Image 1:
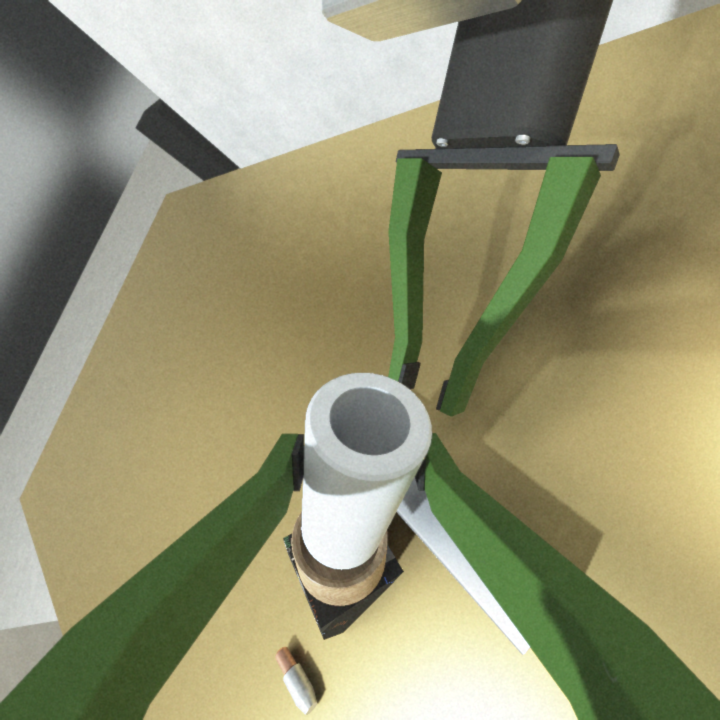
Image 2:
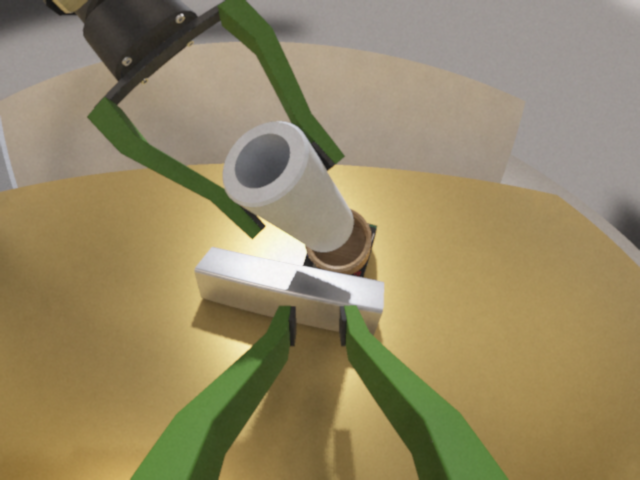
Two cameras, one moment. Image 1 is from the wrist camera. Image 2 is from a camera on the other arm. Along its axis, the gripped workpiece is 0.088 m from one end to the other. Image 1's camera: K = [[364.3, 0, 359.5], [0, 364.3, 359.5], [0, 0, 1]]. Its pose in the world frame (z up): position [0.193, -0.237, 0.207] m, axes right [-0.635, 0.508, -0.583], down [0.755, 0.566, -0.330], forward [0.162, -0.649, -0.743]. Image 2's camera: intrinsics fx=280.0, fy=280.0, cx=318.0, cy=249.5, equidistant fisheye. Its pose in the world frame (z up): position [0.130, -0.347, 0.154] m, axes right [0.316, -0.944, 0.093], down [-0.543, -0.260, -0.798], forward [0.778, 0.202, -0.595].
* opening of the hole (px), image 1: (339, 534)
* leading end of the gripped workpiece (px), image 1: (342, 523)
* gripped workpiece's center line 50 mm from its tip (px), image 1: (355, 476)
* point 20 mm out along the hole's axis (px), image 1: (338, 516)
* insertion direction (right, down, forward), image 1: [0.00, 0.75, 0.66]
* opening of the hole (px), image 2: (337, 237)
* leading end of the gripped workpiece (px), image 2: (325, 223)
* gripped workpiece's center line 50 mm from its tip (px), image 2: (297, 195)
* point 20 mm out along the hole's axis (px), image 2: (335, 230)
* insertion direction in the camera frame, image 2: [0.15, 0.22, 0.96]
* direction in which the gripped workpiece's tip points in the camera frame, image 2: [0.30, 0.20, 0.93]
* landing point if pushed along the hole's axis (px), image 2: (329, 234)
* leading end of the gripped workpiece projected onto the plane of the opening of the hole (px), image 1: (344, 546)

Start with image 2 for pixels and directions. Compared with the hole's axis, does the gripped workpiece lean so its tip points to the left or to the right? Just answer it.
right

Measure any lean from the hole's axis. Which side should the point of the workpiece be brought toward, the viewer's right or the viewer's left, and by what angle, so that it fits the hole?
The viewer's left, 9°

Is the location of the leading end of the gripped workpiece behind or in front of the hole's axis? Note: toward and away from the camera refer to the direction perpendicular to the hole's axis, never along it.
behind

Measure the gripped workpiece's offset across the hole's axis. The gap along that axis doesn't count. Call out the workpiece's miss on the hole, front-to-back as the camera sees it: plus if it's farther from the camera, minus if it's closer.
+5 mm

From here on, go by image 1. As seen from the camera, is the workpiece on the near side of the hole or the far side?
near

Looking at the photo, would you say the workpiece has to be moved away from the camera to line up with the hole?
Yes
